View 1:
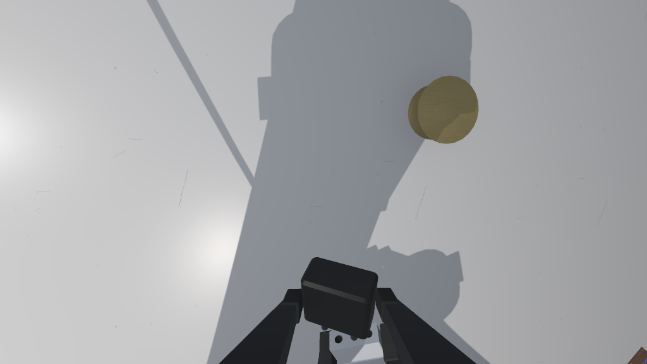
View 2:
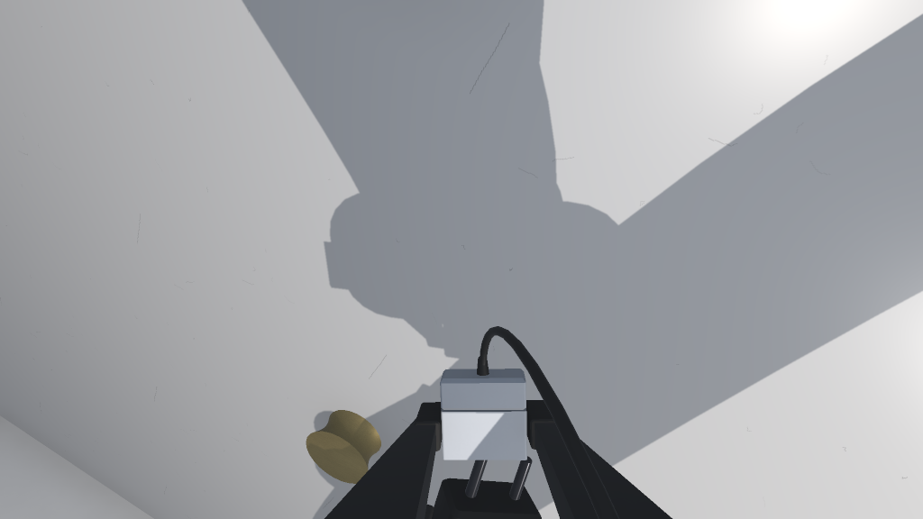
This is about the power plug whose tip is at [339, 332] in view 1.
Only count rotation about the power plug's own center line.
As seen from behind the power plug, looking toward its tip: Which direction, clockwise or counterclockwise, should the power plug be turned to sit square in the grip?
Counterclockwise
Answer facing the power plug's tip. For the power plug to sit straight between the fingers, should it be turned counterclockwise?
No
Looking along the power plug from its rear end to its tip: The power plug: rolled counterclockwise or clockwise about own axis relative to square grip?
Clockwise
